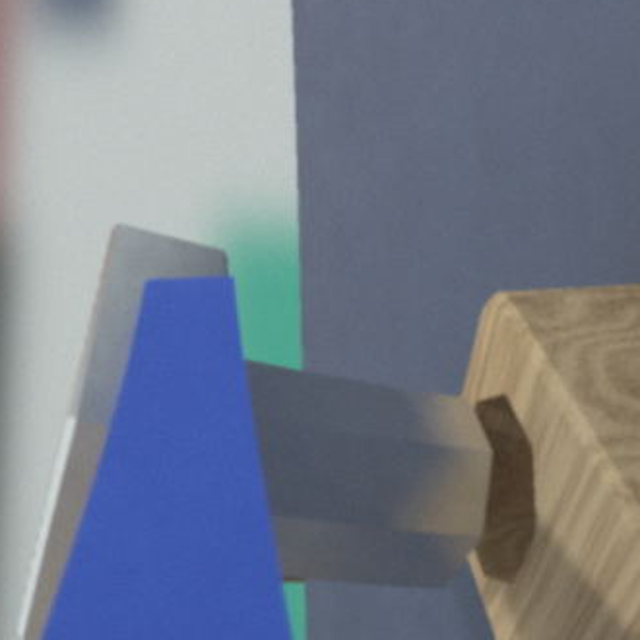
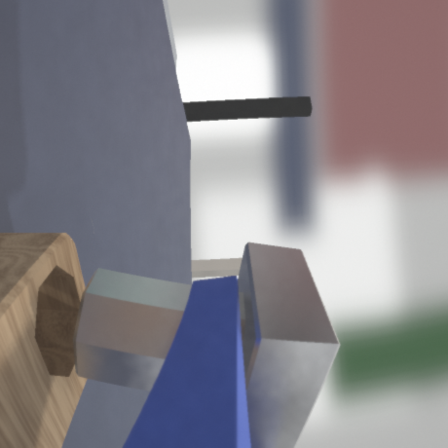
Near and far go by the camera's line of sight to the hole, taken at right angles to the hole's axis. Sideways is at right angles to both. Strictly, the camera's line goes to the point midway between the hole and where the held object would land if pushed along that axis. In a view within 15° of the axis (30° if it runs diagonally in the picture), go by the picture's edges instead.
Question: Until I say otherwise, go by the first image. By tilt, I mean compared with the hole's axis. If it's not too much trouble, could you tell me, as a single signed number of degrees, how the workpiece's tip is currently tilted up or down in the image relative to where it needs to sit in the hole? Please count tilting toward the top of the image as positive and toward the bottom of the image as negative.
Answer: -9°
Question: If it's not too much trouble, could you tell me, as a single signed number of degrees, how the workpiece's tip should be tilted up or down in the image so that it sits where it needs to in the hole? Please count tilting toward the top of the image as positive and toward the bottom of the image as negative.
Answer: +9°
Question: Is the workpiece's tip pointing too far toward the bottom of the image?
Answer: Yes
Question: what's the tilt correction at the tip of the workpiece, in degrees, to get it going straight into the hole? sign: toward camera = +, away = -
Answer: +10°
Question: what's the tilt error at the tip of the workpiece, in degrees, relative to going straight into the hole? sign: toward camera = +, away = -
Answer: -10°
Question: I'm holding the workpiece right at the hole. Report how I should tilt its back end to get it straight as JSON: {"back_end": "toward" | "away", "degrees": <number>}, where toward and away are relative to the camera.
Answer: {"back_end": "away", "degrees": 10}
